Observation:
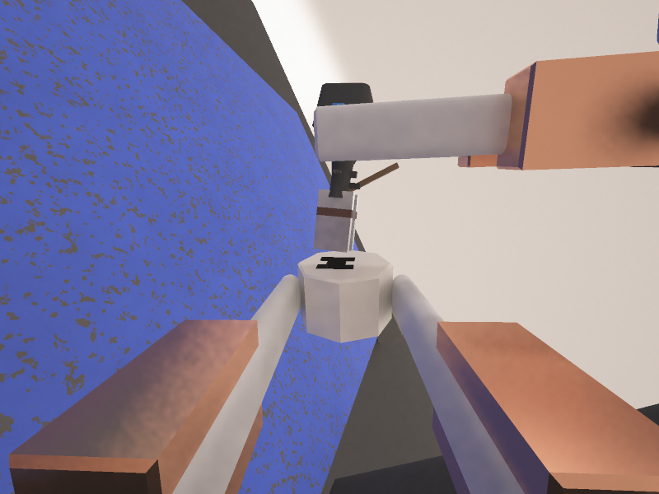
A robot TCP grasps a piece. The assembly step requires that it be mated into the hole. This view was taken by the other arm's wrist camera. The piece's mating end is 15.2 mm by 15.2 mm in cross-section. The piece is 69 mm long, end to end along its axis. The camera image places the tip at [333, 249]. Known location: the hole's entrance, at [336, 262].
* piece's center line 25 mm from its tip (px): [339, 194]
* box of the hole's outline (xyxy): [316, 256, 355, 269]
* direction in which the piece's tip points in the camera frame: [-0.10, 0.99, 0.08]
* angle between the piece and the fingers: 84 degrees
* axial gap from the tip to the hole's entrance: 8.4 mm
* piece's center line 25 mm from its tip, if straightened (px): [332, 194]
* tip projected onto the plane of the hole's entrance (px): [334, 266]
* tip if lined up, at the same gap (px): [335, 246]
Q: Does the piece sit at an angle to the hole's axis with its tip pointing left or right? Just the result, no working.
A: left
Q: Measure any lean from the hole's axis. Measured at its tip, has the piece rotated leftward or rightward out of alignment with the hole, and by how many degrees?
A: Leftward, 7°
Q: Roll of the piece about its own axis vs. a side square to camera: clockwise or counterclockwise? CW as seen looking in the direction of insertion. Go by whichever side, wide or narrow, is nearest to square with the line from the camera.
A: clockwise
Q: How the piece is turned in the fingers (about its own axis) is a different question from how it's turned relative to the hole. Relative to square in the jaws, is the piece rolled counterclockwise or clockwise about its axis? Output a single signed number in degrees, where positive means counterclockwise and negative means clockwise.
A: -7
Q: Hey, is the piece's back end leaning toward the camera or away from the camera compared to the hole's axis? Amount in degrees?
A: 12 degrees away
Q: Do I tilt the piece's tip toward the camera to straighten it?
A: No.
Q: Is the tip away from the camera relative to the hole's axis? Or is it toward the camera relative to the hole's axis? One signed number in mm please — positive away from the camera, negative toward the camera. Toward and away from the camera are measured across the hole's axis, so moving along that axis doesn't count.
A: -5.9
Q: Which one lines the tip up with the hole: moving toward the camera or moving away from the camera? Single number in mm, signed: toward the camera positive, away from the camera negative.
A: -5.9
